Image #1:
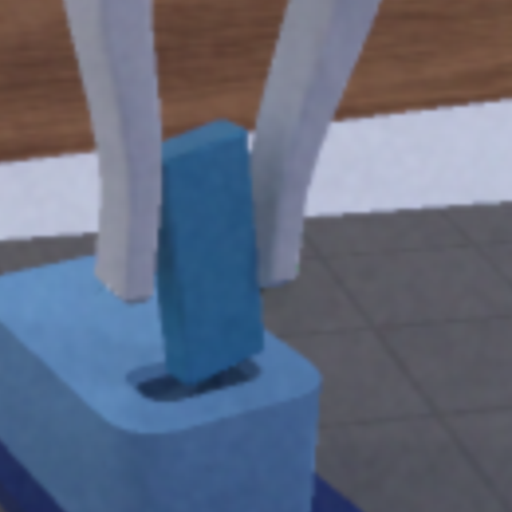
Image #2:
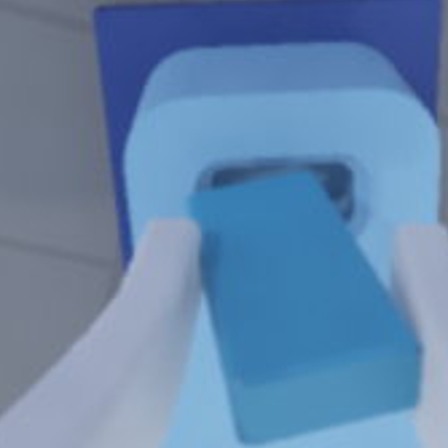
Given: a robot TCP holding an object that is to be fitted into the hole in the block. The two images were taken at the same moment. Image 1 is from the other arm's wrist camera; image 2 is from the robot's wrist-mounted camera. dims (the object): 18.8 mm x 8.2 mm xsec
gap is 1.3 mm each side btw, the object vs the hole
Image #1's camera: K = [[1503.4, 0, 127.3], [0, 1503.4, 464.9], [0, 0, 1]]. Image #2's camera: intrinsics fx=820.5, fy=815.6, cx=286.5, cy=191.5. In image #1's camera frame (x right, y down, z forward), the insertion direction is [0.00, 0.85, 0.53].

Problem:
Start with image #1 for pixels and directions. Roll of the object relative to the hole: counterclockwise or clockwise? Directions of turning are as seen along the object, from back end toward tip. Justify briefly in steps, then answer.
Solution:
Across its tip, its midline runs from (179, 379) to (252, 345)
Matched to the hole, that would run from (176, 378) to (254, 346)
So it's rolled about 6° counterclockwise
Final answer: Counterclockwise
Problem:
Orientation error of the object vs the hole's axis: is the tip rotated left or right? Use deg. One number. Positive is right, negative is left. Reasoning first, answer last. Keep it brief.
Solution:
Tip at (216, 362)
30 mm back along its center line: (201, 218)
If it were straight, that would be at (221, 213)
The difference has a component of 19.7 px left
At about 5.62 px/mm, that's 19.7 / 5.62 = 3.5 mm
Its back end leans asin(3.5 / 30) = 7° that way, so its tip points right
Final answer: 7
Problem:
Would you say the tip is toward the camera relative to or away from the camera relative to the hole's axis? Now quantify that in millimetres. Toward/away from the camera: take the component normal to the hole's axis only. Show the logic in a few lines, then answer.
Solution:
Image #1: tip at (216, 362), hole at (194, 374)
Image #2: tip at (253, 205), hole at (283, 203)
Let g be the gap along the axis, d the offset away from image #1's camera, and s the offset to the right in image #1
s ≈ 4.1 mm
In image #1 it looks 2.4 mm out along the axis: 0.88 g + 0.47 d = 2.4
In image #2 it looks -4.3 mm across the axis (right is positive): -0.62 d - 0.78 s = -4.3
Solving: g = 1.8 mm, d = 1.8 mm
Final answer: Away, 1.8 mm
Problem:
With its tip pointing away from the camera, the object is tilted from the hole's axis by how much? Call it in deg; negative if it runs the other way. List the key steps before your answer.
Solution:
If it were straight, the object would be seen about 62° from end-on
It's seen about 59° from end-on
Its back end leans 62 - 59 = 3° toward the camera, so its tip points away from the camera
Final answer: 3
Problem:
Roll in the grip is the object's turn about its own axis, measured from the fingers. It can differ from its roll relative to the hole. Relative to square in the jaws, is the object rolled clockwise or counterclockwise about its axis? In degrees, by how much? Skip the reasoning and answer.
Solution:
Counterclockwise, 8 deg
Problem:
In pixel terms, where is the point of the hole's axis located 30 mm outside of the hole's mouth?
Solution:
(198, 226)
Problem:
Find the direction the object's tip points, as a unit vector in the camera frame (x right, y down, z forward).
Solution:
[0.12, 0.81, 0.57]
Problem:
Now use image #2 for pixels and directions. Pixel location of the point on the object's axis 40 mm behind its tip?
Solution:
(319, 367)
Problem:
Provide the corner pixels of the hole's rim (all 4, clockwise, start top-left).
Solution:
(206, 173), (356, 165), (356, 232), (211, 240)
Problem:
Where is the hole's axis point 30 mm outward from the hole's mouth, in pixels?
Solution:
(300, 311)
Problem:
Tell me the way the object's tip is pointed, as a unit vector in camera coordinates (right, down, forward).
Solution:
[-0.20, -0.38, 0.90]
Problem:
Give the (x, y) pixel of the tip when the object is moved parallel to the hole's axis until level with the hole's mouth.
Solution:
(252, 200)
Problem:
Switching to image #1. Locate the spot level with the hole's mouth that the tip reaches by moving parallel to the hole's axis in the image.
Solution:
(216, 370)
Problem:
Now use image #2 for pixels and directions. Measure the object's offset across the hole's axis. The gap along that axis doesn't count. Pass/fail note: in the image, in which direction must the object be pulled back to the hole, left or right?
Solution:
Right
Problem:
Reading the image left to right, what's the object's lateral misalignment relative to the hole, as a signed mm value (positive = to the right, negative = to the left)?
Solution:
-4.3 mm
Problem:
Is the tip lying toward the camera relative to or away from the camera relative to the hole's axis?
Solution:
Toward
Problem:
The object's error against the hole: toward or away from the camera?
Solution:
Toward
